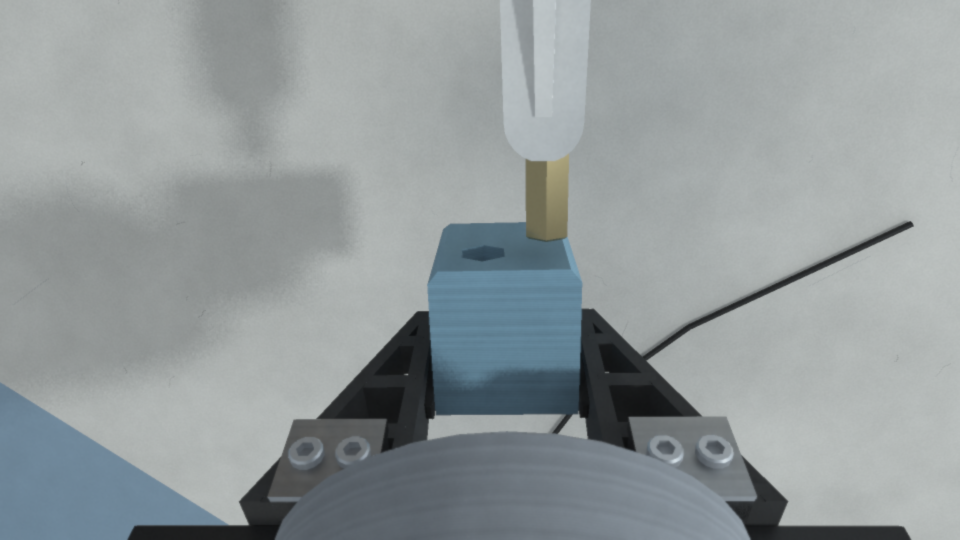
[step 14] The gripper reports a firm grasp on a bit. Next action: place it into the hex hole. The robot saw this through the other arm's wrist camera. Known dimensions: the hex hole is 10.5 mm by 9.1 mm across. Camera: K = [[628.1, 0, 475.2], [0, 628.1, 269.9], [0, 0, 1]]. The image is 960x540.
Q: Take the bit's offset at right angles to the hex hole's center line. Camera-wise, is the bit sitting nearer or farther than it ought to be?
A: nearer
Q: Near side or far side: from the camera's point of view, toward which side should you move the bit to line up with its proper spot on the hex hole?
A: Far side
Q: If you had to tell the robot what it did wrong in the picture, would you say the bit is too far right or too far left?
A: I'd say it's too far right.
